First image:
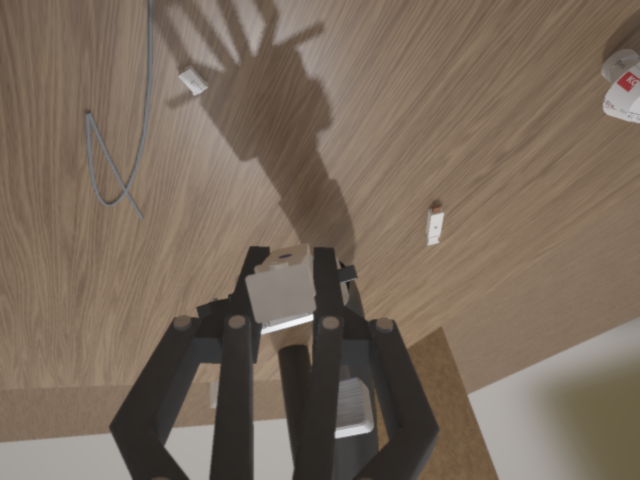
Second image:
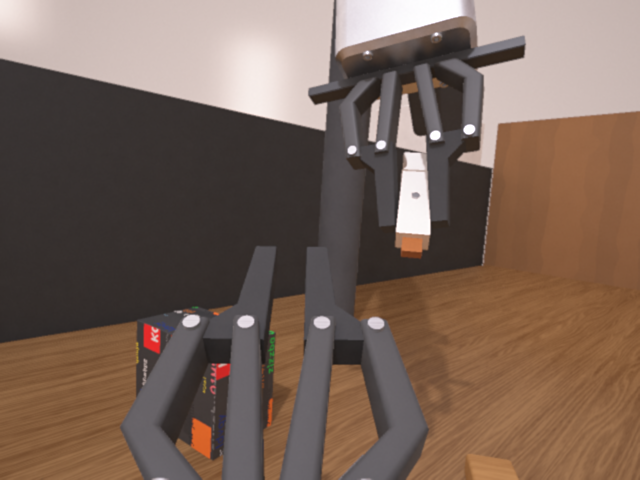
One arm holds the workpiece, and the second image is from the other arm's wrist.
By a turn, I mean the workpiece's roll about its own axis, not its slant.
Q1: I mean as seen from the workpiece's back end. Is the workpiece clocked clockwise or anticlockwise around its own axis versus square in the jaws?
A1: anticlockwise
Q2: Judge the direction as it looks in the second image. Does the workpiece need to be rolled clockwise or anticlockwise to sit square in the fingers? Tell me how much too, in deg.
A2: 14° anticlockwise
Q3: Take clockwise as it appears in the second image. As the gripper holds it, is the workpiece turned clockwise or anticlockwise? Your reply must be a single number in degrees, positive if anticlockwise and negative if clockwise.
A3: -14
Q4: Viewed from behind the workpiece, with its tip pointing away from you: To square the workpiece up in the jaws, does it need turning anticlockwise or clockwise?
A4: clockwise
